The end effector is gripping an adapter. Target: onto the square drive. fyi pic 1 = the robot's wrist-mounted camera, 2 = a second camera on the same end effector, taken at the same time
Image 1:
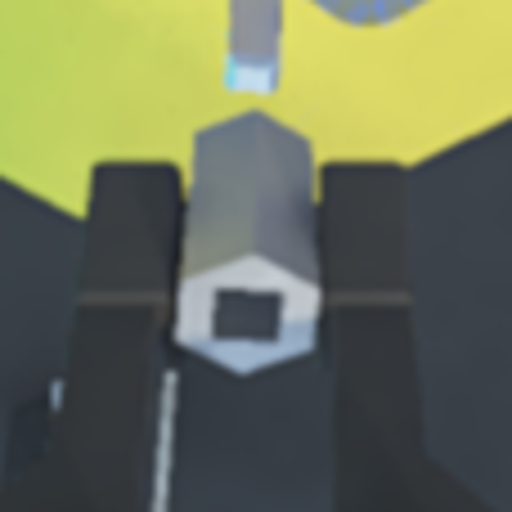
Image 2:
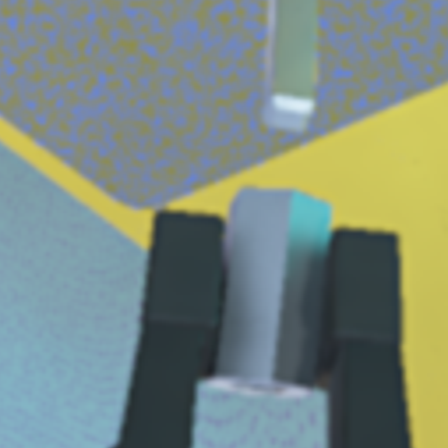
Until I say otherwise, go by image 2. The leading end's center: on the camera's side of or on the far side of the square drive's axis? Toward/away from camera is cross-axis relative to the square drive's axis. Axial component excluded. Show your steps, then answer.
Image 2: leading end at (280, 202), square drive at (288, 119)
Image 1: leading end at (250, 162), square drive at (252, 79)
Let g be the gap along the axis, d the offset away from image 2's camera, and s the offset to the right in image 2
s ≈ -0.6 mm
In image 2 it looks 11.3 mm out along the axis: 0.75 g + 0.66 d = 11.3
In image 1 it looks 9.1 mm out along the axis: 0.78 g - 0.62 d + 0.12 s = 9.1
Solving: g = 13.3 mm, d = 2.0 mm
Answer: far side

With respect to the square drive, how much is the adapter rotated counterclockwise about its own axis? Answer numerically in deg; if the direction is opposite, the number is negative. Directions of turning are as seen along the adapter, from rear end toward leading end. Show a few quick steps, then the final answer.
Across its leading end, its midline runs from (234, 194) to (325, 210)
Matched to the square drive, that would run from (234, 195) to (326, 210)
So it's rolled about 2° clockwise
Answer: -2

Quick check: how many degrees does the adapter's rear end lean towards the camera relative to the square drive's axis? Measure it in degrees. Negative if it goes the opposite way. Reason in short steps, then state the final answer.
If it were straight, the adapter would be seen about 53° from end-on
It's seen about 72° from end-on
Its rear end leans 72 - 53 = 19° away from the camera, so its leading end points towards the camera
Answer: -19
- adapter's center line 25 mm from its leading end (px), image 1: (247, 314)
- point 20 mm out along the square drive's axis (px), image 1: (245, 222)
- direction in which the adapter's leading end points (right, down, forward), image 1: [-0.04, -0.58, 0.81]
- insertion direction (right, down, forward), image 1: [0.00, -0.82, 0.58]
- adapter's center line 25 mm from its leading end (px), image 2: (259, 385)
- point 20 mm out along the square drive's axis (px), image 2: (283, 235)
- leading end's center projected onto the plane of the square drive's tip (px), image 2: (283, 128)
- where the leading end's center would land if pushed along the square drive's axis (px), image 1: (255, 69)
